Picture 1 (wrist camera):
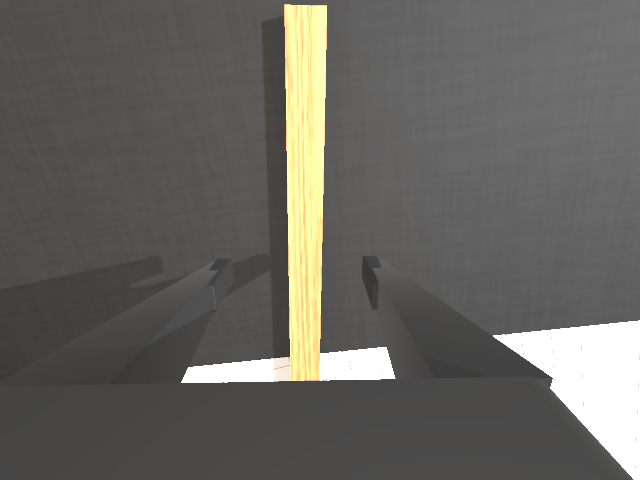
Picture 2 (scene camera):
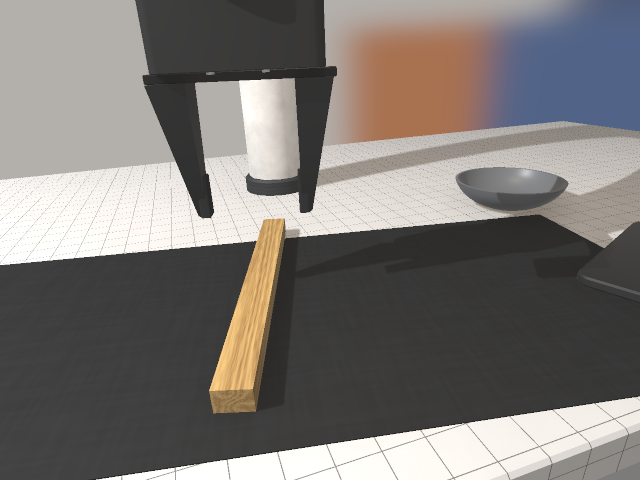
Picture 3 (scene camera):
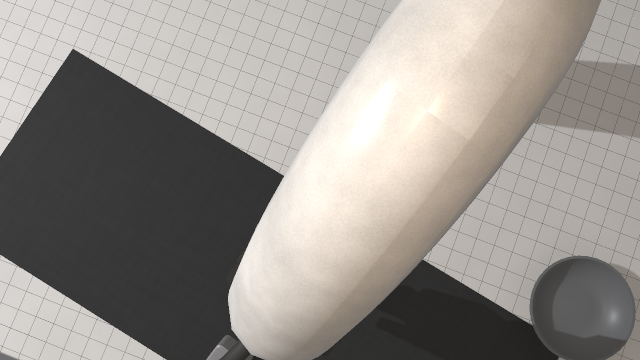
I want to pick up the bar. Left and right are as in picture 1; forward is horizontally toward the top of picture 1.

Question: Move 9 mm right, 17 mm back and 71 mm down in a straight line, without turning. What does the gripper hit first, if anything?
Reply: The table
